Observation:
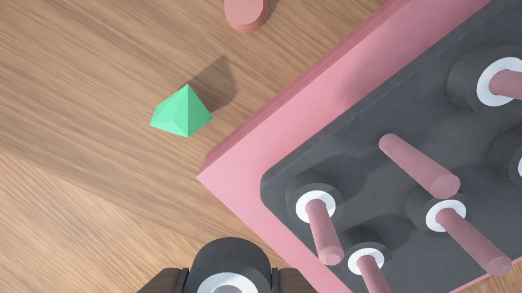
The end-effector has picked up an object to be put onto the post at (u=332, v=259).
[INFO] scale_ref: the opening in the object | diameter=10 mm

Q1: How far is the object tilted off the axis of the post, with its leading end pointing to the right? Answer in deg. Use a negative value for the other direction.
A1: -1
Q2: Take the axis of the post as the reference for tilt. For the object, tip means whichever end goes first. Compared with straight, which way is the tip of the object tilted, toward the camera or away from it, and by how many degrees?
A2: Away from the camera, 6°
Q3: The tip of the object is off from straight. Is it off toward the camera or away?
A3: away
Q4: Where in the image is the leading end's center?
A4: (232, 269)
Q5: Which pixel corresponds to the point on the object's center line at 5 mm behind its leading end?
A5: (230, 280)
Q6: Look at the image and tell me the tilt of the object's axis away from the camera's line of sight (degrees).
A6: 41 degrees
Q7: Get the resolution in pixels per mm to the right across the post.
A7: 2.8
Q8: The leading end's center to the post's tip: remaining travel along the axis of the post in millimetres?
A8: 3.6 mm
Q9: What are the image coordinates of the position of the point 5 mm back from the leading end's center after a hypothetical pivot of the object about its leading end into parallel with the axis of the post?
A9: (230, 281)
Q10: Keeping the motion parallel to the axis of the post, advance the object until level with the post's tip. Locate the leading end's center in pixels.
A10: (233, 261)
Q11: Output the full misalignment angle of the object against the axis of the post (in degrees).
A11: 6 degrees
